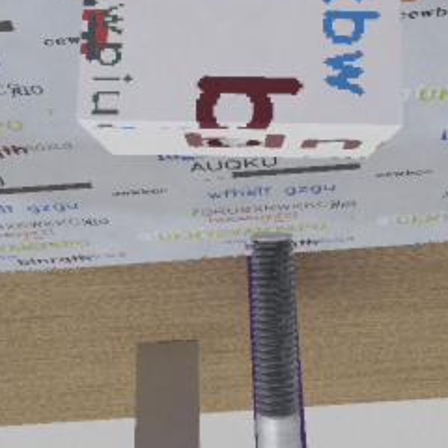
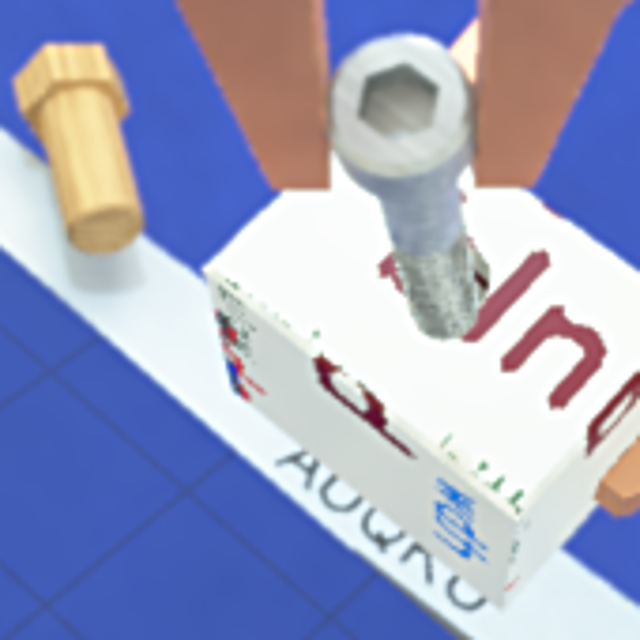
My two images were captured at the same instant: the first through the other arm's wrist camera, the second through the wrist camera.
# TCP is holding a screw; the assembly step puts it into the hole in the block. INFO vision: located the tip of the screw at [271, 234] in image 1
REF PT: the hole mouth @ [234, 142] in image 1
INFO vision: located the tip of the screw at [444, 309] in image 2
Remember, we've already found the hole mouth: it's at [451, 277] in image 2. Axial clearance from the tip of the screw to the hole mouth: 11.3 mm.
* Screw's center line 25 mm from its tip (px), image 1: [278, 423]
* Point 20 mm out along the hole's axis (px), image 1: [231, 302]
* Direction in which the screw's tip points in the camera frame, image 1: [-0.04, -1.00, 0.04]
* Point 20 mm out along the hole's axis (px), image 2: [456, 165]
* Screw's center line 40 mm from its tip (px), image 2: [404, 130]
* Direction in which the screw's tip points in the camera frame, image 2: [0.09, 0.27, 0.96]
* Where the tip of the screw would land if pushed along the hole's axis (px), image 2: [442, 365]
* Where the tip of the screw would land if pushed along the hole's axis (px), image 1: [272, 151]
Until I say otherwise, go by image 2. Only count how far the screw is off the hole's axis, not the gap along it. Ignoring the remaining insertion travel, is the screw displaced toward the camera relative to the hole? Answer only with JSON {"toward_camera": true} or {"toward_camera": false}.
{"toward_camera": true}
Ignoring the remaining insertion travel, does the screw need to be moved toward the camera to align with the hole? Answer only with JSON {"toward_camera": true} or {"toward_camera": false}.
{"toward_camera": false}
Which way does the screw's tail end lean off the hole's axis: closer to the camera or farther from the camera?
Closer
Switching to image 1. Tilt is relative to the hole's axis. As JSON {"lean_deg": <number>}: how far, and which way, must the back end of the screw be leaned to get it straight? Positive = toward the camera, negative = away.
{"lean_deg": 11}
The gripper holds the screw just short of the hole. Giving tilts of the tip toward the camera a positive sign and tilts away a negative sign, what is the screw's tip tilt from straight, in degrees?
+11°
